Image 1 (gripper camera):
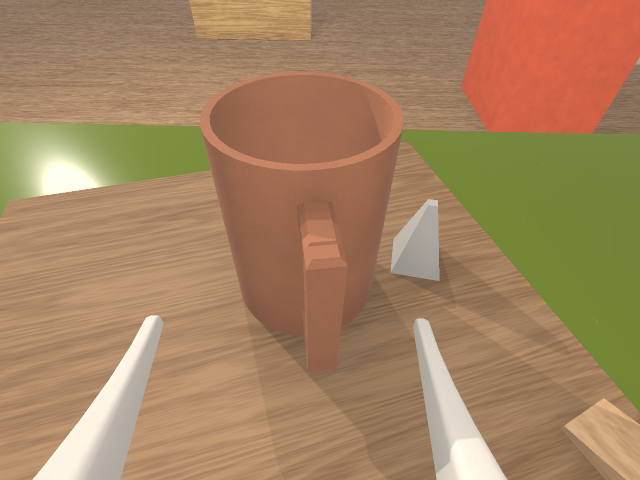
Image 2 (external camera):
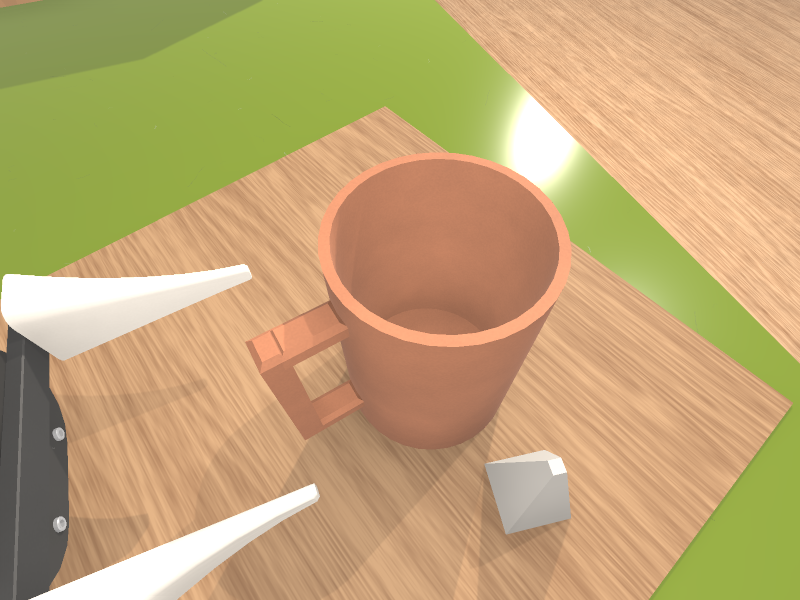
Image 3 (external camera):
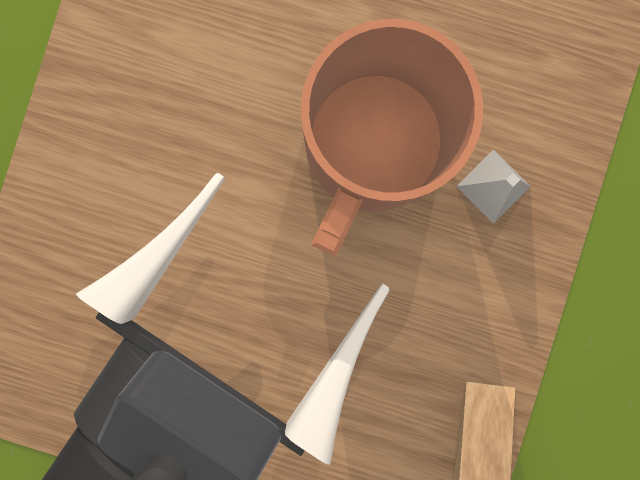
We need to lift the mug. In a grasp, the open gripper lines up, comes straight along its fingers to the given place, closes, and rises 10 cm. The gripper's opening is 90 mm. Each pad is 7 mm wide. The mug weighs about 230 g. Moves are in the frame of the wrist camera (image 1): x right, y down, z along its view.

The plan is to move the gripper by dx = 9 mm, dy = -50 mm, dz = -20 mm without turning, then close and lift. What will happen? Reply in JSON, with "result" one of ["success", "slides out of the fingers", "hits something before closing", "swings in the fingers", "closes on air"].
{"result": "closes on air"}

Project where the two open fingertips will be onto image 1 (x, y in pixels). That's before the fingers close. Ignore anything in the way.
(161, 168) and (460, 172)

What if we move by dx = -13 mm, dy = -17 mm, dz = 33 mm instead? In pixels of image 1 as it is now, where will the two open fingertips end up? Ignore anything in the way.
(165, 265) and (366, 268)
